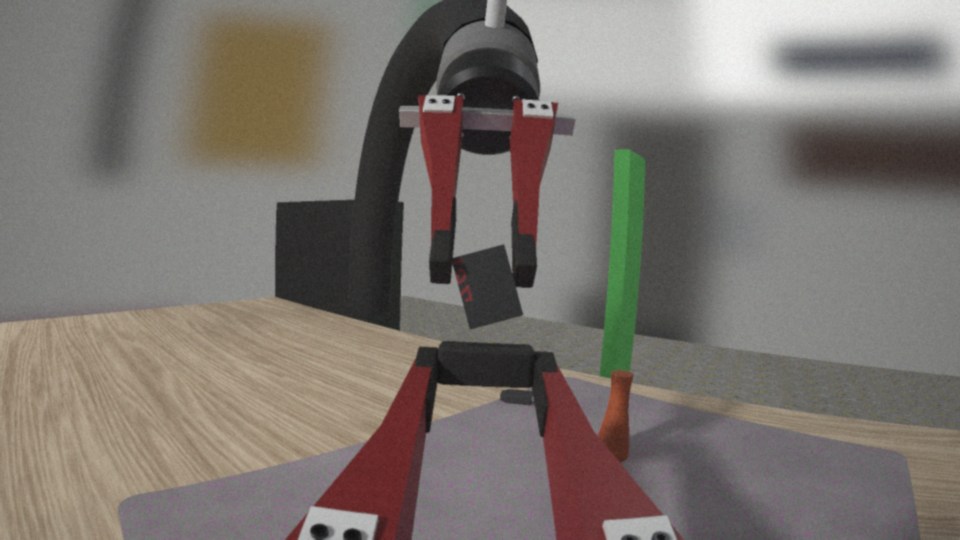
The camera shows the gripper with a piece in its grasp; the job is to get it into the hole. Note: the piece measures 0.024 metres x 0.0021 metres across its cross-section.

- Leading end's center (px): (496, 322)
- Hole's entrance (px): (495, 345)
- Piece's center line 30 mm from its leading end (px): (478, 255)
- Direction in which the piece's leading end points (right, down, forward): [0.26, 0.96, -0.05]
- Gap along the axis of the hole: 11 mm
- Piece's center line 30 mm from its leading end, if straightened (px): (500, 253)
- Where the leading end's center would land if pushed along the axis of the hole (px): (495, 345)
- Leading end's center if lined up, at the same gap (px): (496, 322)
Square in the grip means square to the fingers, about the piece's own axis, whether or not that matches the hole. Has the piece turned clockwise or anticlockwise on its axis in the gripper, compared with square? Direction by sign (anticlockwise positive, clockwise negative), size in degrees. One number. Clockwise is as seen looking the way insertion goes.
-1.5
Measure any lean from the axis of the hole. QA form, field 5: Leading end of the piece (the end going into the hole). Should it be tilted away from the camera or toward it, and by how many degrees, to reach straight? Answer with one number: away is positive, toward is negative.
8.4°
